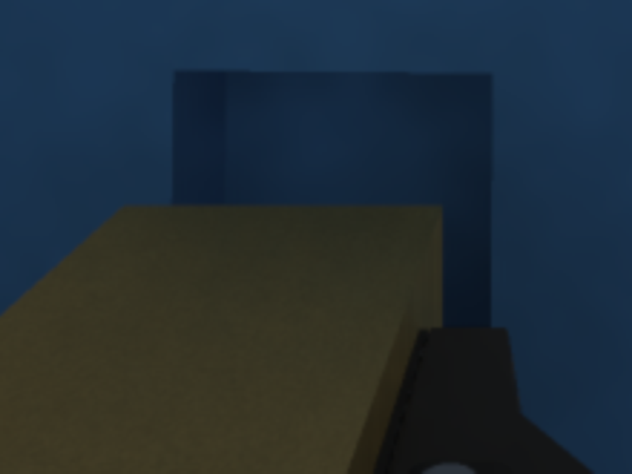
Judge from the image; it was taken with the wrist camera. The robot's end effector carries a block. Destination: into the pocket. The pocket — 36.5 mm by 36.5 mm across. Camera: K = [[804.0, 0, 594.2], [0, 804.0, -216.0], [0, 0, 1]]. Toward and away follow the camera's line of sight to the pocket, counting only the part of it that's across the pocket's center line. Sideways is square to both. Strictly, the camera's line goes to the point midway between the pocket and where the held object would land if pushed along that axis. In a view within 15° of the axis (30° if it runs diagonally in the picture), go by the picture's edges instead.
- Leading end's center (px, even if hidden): (286, 358)
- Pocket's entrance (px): (330, 234)
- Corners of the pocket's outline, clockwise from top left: (173, 70), (492, 73), (490, 400), (169, 395)
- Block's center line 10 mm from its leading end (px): (242, 442)
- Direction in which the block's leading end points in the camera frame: [0.00, 0.00, 1.00]
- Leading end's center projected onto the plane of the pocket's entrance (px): (329, 284)

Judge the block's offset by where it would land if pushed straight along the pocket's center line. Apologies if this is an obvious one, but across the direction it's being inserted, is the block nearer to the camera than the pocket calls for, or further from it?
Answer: further

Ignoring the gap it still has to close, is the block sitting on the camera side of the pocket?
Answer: No

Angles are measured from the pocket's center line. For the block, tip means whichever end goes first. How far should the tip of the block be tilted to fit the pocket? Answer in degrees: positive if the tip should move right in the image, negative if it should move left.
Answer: +2°

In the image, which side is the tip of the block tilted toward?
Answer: Left
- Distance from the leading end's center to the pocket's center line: 6 mm
